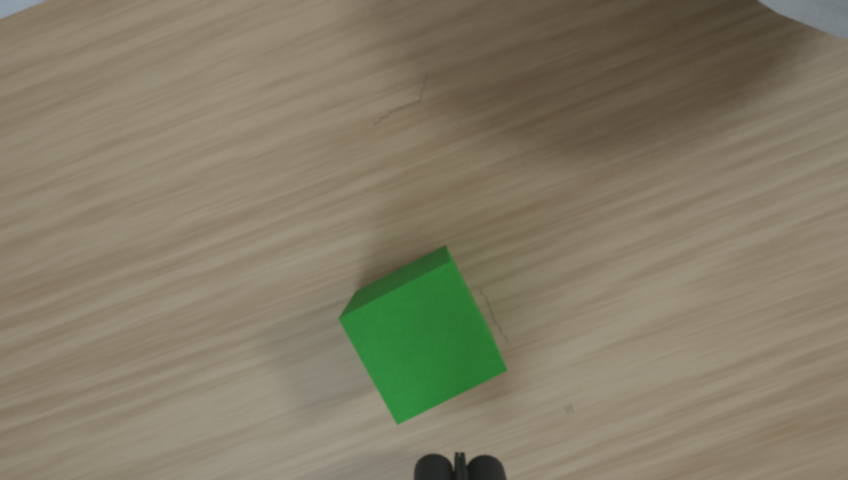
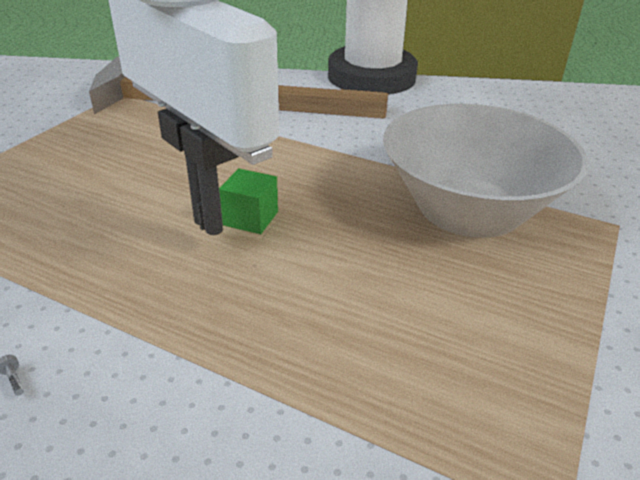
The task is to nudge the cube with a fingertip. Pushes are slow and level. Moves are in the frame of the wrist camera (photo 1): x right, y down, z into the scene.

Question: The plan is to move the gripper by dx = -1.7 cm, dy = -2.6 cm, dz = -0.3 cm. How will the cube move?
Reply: It slides, and turns clockwise by about 30° (seen from above).
